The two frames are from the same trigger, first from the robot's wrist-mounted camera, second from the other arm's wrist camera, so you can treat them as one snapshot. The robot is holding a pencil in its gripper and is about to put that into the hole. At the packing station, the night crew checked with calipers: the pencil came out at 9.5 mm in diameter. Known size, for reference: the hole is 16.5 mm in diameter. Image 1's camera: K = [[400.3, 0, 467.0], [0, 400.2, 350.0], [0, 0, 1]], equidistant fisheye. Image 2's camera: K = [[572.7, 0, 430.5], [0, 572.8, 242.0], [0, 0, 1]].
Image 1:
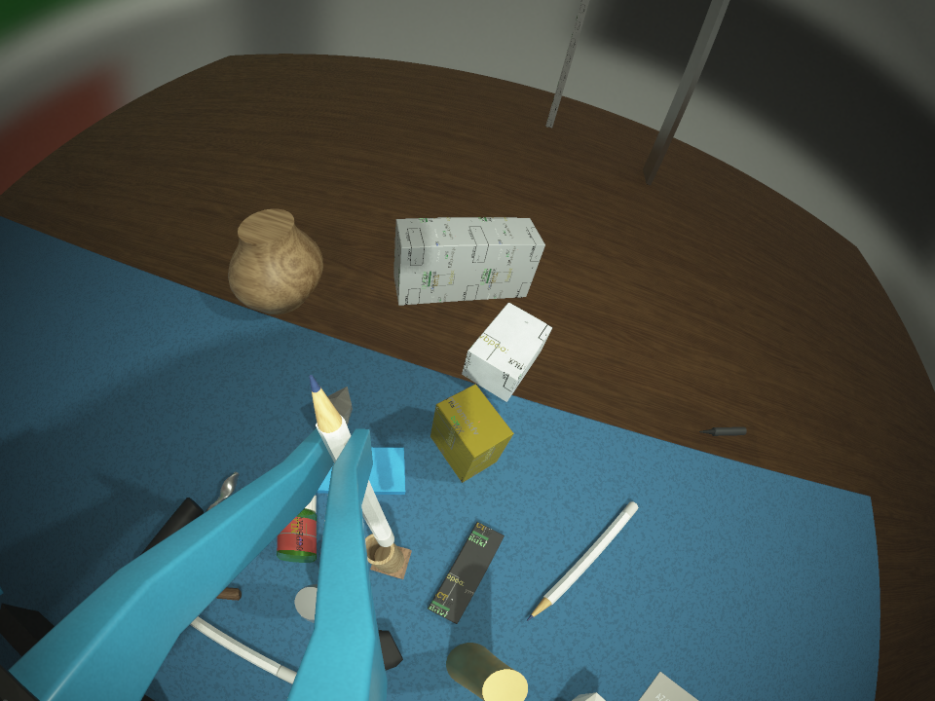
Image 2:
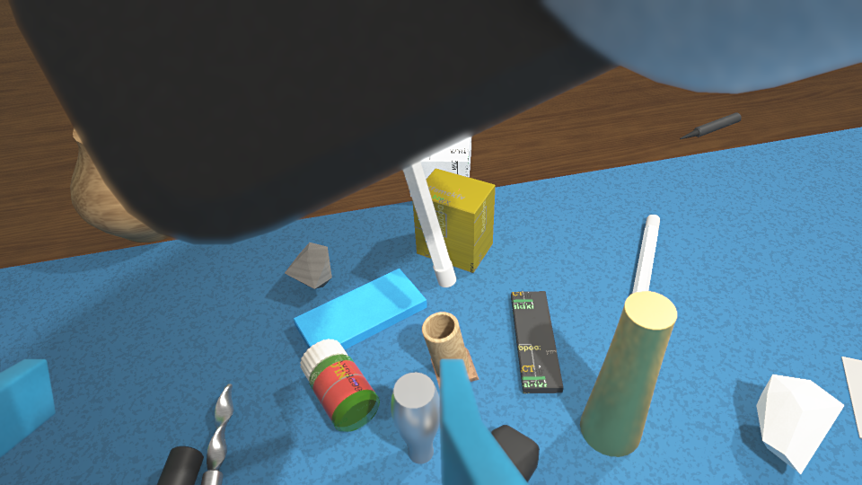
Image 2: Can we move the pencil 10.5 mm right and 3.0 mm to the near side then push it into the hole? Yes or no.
No. That move goes the wrong way. Tilt the pencil's rear end 7 degrees to the near side, pivoting on its leading end. Shift the pencil 10.5 mm left and 3.0 mm to the near side. Then push it straight in.
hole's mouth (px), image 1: (377, 548)
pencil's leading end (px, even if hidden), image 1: (386, 539)
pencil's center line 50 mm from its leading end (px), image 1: (366, 502)
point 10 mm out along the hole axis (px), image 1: (374, 545)
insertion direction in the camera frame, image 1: [0.00, 0.63, 0.78]
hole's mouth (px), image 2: (440, 326)
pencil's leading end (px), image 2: (447, 282)
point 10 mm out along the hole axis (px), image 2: (436, 315)
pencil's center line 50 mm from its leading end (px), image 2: (423, 205)
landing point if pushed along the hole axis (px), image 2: (457, 317)
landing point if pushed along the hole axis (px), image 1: (395, 549)
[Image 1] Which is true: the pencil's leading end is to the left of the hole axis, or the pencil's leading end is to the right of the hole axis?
right
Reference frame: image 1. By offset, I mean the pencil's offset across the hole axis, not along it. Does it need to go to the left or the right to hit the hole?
left
